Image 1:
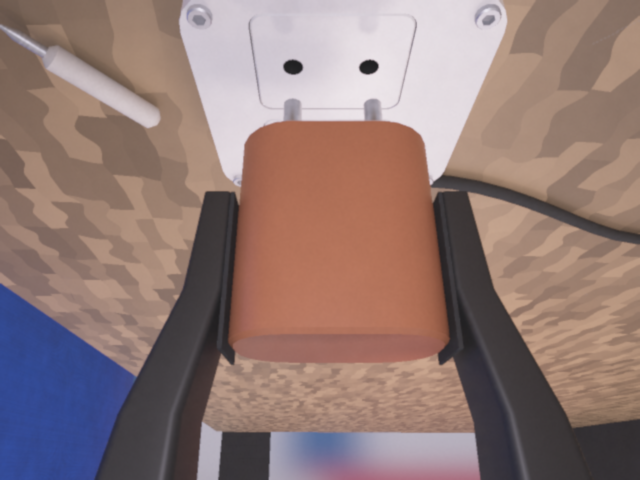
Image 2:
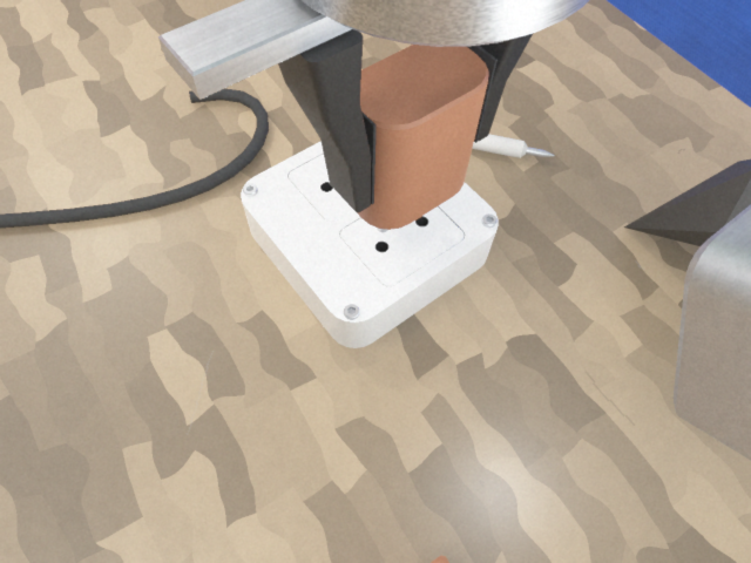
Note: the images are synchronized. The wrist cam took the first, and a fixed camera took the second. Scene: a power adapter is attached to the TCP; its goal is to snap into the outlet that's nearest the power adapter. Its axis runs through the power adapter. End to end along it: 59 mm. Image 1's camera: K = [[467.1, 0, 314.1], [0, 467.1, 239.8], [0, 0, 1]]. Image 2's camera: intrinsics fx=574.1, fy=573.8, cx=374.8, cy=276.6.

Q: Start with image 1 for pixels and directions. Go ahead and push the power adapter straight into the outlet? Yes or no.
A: Yes. It's lined up and straight, so guide it straight in.

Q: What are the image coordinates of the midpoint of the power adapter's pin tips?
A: [332, 103]

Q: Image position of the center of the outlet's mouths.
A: [331, 67]

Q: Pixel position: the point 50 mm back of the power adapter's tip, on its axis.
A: [336, 303]

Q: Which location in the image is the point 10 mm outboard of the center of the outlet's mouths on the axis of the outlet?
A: [331, 97]

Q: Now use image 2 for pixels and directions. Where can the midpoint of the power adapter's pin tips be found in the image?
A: [404, 215]

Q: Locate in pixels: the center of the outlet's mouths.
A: [402, 234]

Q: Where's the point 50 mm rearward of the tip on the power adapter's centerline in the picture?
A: [415, 105]

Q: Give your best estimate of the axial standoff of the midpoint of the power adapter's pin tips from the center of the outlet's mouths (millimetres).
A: 12 mm

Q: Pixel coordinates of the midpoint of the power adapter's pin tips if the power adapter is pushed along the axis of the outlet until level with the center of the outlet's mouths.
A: [402, 234]

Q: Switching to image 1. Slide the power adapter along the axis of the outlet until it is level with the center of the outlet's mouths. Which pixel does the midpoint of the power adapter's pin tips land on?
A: [331, 66]
